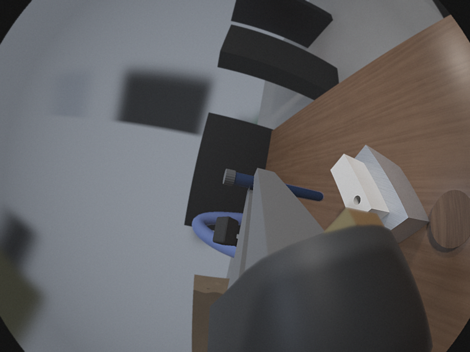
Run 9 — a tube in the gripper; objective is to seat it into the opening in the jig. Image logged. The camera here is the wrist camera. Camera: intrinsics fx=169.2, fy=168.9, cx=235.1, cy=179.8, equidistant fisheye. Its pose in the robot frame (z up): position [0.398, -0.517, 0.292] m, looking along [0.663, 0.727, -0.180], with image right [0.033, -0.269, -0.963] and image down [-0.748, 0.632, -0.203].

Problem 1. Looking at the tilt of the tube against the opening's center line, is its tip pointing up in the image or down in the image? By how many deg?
0°
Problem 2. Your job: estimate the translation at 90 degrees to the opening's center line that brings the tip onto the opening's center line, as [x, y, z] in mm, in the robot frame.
[-0.4, -6.6, 0.0]
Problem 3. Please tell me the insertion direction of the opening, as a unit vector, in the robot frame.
[0.00, 0.00, -1.00]
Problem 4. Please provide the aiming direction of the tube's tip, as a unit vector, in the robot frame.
[0.00, 0.00, -1.00]
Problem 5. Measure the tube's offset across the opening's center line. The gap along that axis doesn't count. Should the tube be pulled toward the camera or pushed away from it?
pulled
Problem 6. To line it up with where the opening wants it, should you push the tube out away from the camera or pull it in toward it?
Pull in
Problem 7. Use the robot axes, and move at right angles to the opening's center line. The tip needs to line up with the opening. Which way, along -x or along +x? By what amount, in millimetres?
-x, 0.4 mm
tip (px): [322, 197]
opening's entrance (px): [357, 200]
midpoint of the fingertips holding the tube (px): [260, 181]
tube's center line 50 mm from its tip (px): [270, 186]
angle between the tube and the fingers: 89°
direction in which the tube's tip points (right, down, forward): [0.96, 0.20, 0.18]
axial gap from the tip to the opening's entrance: 41.8 mm
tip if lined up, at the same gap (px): [327, 193]
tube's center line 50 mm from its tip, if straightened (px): [270, 186]
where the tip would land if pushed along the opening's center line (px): [352, 203]
